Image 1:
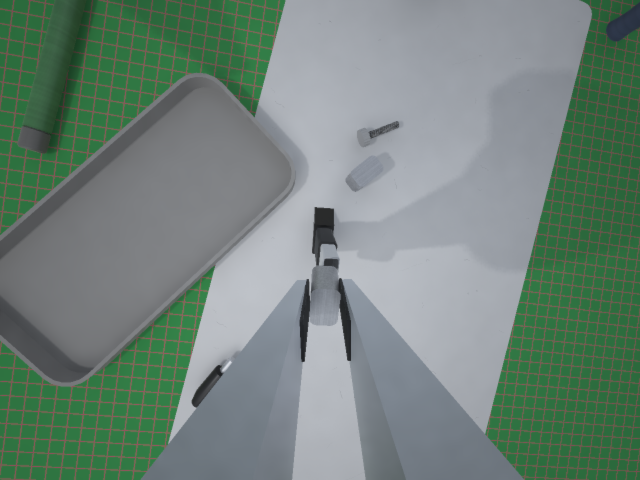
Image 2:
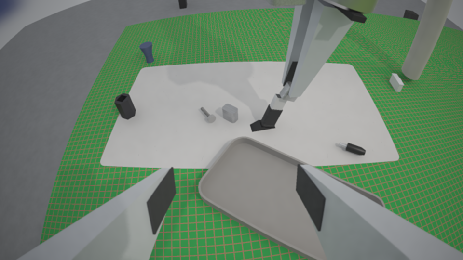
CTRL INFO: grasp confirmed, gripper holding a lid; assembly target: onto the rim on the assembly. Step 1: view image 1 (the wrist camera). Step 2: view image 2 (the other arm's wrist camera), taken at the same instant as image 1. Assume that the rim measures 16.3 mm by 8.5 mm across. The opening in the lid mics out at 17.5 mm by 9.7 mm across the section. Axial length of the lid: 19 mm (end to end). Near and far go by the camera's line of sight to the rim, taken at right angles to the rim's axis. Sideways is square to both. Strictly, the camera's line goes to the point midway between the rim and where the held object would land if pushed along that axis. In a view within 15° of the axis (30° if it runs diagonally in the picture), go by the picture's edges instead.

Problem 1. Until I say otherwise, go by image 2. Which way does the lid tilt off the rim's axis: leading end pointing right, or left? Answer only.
left
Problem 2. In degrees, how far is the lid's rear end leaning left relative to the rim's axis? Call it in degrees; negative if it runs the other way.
-8
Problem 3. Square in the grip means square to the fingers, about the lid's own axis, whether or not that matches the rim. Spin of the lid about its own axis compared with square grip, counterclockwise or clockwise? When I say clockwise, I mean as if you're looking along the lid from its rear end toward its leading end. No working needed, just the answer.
clockwise
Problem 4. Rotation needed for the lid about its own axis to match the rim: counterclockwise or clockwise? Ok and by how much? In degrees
clockwise, 2 degrees
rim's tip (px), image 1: [330, 271]
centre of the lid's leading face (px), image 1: [323, 282]
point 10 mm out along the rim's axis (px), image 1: [332, 280]
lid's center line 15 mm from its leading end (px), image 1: [324, 302]
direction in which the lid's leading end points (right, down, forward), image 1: [0.00, -0.44, 0.90]
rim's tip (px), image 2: [281, 96]
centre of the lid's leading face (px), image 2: [286, 97]
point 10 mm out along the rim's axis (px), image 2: [284, 90]
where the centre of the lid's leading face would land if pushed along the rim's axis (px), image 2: [286, 98]
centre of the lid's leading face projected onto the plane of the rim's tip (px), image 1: [323, 280]
